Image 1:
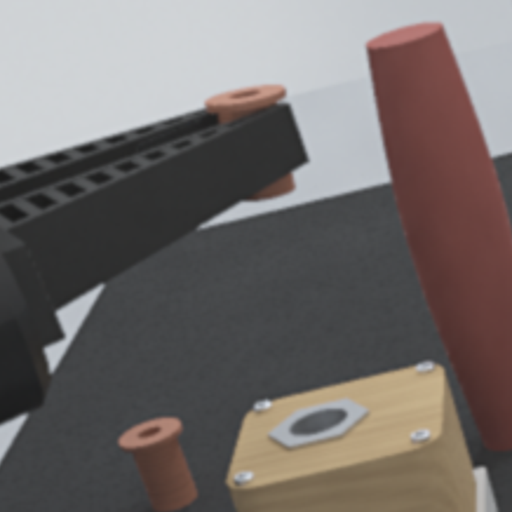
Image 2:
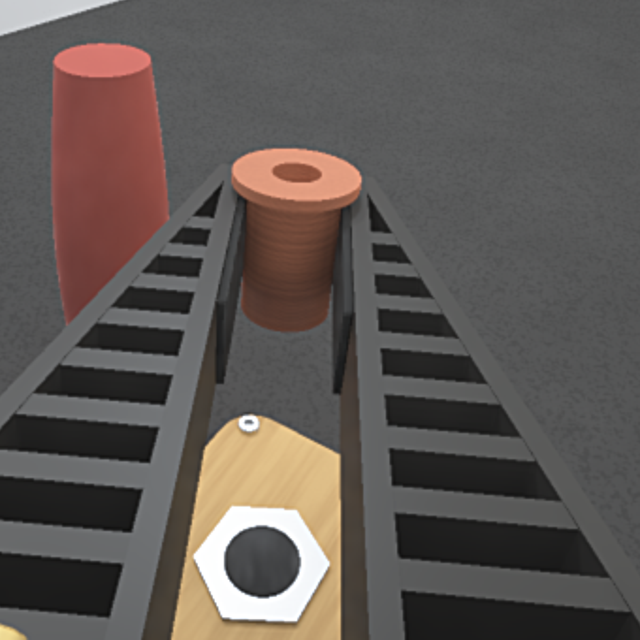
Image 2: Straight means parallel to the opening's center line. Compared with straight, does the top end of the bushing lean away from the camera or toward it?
away
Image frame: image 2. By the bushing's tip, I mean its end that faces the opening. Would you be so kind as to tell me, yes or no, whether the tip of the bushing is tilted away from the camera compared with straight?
No
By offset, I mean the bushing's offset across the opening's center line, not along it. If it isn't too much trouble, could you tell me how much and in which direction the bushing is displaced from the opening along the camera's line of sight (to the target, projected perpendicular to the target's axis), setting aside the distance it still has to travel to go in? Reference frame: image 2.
6 mm away from the camera
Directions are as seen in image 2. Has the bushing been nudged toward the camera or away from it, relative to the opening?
Away from it
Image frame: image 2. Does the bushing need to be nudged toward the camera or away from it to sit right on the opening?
Toward it
